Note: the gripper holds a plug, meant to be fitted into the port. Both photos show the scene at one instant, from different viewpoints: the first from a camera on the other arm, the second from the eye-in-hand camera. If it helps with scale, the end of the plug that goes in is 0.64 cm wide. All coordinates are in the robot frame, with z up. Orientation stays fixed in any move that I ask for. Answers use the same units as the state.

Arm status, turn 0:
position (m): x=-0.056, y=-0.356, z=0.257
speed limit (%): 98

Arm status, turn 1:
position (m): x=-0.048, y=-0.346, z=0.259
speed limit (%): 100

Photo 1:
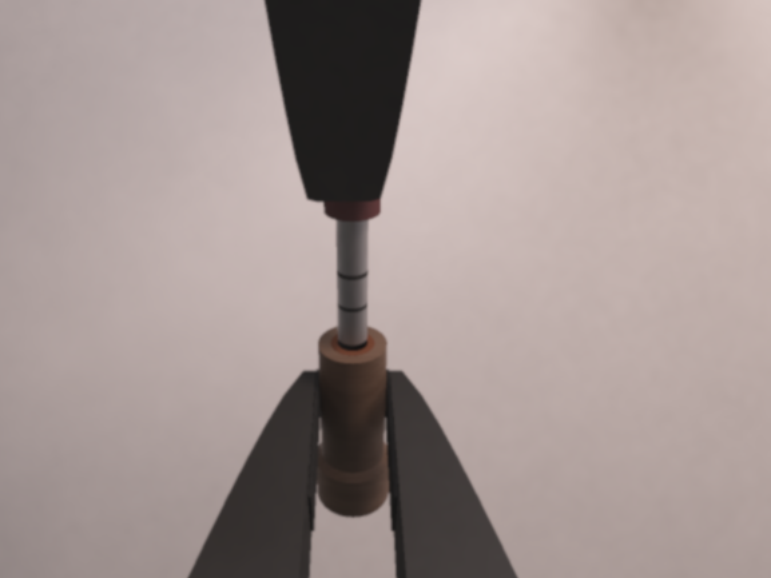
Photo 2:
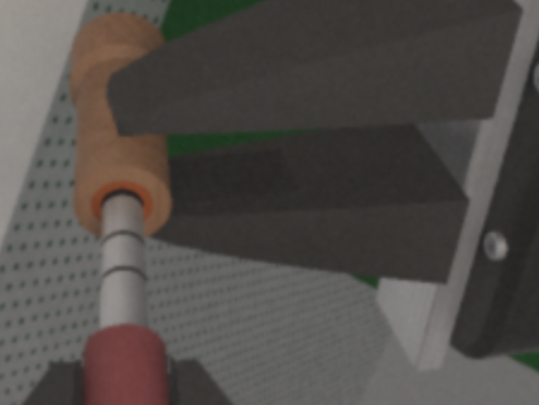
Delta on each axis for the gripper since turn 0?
x=0.008, y=0.010, z=0.002
